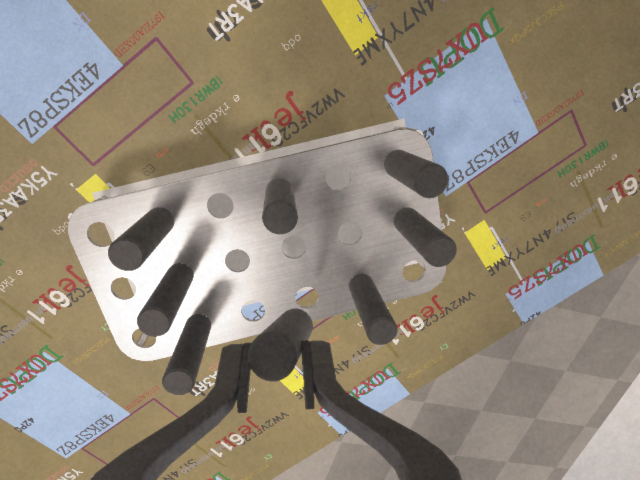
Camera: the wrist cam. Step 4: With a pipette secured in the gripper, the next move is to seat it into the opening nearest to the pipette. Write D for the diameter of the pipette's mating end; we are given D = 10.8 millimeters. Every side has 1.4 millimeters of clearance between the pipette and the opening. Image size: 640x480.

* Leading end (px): x=306, y=311
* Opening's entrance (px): x=307, y=297
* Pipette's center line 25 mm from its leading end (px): x=301, y=318
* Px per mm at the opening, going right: 1.8
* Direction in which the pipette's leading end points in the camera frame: [0.07, 0.03, 1.00]
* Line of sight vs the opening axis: 26.5°
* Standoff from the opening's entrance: 22.9 mm
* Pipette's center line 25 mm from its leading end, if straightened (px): x=310, y=336
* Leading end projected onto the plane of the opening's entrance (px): x=304, y=291

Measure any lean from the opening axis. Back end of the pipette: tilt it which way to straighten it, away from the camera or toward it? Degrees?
Away from the camera, 21.3°

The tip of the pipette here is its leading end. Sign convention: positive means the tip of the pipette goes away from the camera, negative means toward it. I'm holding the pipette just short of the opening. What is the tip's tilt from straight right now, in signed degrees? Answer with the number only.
21.3

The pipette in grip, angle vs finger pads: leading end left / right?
Right

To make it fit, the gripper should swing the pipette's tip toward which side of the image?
Left

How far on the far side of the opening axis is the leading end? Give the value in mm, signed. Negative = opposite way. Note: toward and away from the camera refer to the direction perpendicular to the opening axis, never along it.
-3.9
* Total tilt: 22.4°
